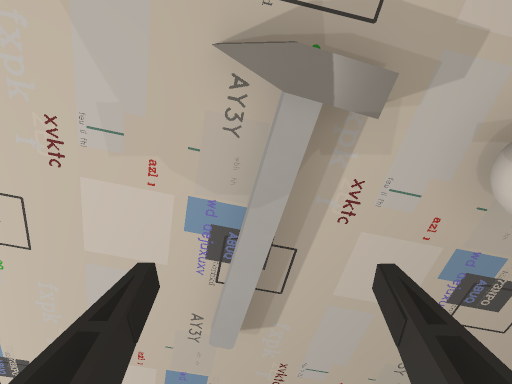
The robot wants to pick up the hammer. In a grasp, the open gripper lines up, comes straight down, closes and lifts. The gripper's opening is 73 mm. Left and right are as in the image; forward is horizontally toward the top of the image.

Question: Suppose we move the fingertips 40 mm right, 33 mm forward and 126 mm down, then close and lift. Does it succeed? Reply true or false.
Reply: true

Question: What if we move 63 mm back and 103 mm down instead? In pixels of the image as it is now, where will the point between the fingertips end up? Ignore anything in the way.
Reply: [263, 242]

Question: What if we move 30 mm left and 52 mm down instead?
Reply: [204, 200]
